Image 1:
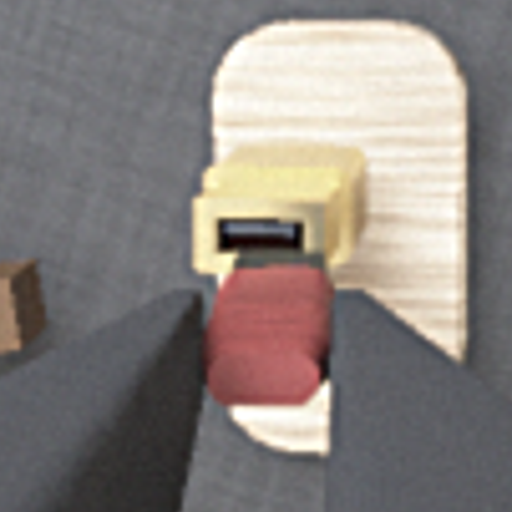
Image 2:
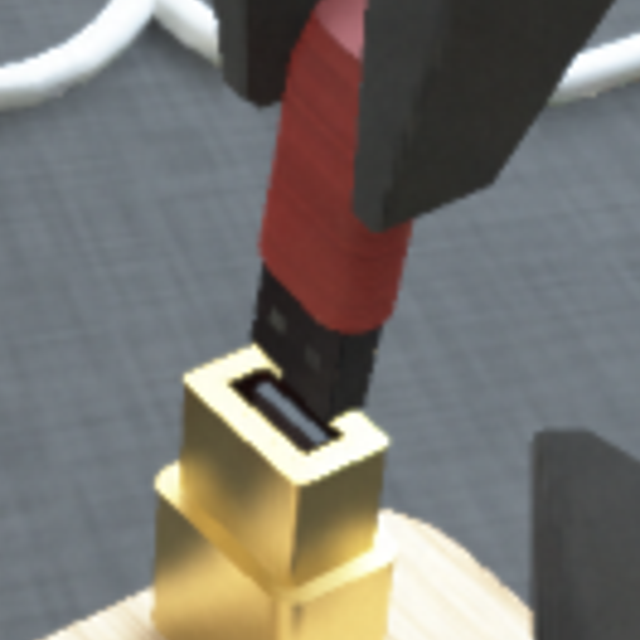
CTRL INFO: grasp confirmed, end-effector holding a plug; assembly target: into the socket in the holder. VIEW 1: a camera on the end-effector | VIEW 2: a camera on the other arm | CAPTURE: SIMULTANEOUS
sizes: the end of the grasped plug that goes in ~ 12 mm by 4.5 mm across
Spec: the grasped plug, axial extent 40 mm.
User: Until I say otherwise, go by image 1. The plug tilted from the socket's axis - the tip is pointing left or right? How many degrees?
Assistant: Left, 9 deg
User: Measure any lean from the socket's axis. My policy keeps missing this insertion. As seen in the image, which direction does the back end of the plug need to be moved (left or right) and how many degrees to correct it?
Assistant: Left, 9 degrees
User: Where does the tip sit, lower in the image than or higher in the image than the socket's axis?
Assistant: Lower
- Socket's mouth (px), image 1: (259, 236)
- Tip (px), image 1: (281, 266)
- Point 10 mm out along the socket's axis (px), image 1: (243, 255)
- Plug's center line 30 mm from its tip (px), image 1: (268, 347)
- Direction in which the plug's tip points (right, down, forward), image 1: [-0.01, -0.20, 0.98]
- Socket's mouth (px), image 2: (284, 409)
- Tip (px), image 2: (306, 374)
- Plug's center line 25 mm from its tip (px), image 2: (347, 170)
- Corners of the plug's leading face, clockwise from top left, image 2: (247, 340), (287, 323), (366, 408), (325, 427)
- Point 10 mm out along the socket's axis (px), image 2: (291, 325)
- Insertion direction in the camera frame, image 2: [-0.10, 0.83, 0.56]
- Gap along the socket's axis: 8 mm
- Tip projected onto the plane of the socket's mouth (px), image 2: (300, 445)
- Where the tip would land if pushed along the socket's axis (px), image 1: (293, 250)
